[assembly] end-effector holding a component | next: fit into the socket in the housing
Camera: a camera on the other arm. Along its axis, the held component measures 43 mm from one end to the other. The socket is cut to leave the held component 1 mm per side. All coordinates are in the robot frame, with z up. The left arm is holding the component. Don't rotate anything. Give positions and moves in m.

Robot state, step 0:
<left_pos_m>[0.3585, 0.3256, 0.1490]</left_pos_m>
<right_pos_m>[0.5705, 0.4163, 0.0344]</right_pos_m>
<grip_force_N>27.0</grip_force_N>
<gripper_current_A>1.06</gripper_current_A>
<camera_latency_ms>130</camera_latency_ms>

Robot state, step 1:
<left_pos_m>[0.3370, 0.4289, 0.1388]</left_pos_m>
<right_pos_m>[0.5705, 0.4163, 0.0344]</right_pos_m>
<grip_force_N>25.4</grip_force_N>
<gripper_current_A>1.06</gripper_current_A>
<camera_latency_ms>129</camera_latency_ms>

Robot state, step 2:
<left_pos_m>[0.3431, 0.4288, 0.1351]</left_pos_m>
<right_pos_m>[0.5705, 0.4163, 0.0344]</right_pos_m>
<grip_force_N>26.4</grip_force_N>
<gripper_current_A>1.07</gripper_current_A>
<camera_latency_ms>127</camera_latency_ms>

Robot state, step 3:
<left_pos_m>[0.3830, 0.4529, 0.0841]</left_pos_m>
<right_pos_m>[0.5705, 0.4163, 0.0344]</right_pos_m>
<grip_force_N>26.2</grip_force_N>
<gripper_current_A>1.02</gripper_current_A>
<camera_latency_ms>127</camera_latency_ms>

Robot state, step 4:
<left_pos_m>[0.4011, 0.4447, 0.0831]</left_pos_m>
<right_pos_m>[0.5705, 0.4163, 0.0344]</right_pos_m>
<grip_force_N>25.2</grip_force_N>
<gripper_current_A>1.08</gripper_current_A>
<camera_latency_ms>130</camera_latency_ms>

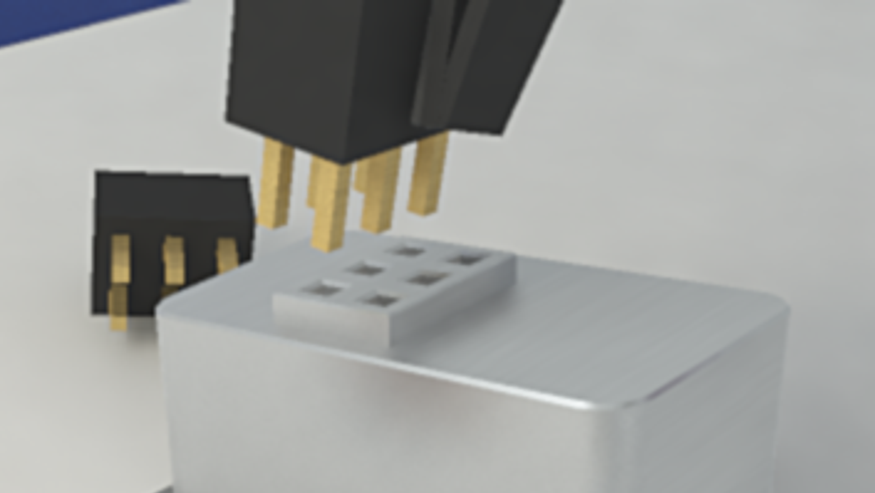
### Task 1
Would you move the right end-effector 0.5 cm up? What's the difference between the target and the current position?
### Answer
[0.0000, 0.0000, 0.0050]

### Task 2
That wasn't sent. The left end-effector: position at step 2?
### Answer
[0.3431, 0.4288, 0.1351]
